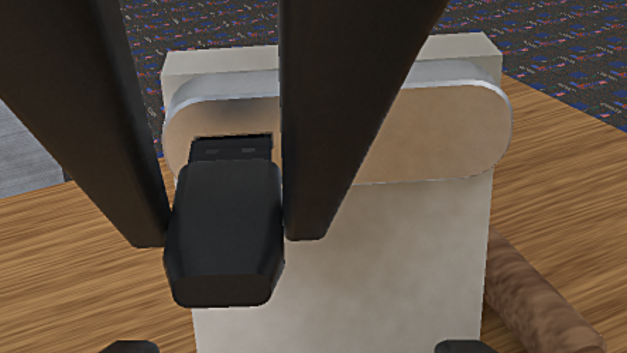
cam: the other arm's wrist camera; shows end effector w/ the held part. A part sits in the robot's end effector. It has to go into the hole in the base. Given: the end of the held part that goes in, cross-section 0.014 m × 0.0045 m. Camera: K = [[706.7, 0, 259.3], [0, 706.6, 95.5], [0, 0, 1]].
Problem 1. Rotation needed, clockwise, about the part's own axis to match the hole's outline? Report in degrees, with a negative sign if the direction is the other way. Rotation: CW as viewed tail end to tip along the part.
-1
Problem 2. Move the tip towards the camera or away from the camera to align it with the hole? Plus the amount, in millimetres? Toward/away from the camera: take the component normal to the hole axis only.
away, 4 mm
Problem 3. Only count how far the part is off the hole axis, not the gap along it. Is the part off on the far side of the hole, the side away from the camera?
No
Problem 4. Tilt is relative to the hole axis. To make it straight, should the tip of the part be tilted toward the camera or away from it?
The tip should be tilted 2° away from the camera.
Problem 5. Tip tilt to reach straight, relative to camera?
2° away from the camera.
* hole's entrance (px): (234, 146)
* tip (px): (232, 149)
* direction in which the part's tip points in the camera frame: [0.00, -0.45, 0.89]
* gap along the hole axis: 8 mm
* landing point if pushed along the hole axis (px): (233, 129)
